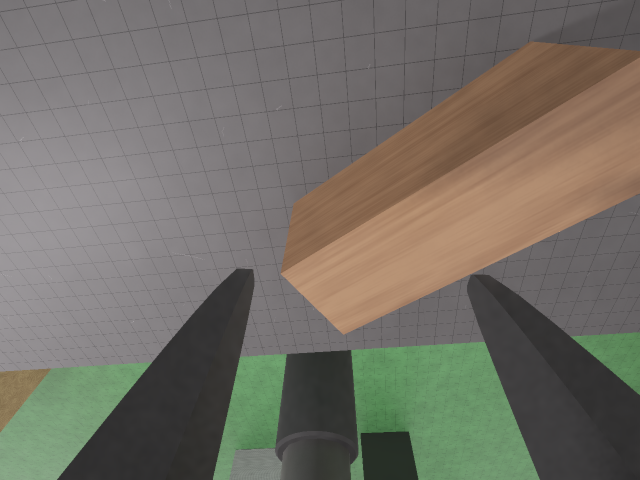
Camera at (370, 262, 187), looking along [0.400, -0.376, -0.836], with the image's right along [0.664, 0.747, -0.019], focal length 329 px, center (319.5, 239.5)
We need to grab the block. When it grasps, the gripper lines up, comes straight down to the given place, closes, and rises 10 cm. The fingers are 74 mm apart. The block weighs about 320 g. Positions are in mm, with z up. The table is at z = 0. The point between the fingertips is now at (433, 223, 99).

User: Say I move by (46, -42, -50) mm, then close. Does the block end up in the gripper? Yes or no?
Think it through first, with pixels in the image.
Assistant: Open fingertips: (280, 303) and (409, 307)
Their height above the table: 50 mm
Way in: clear.
The fingers overlap it by 21 mm from their tips.
They only catch its edge, so the first finger pushes it aside.
Answer: No
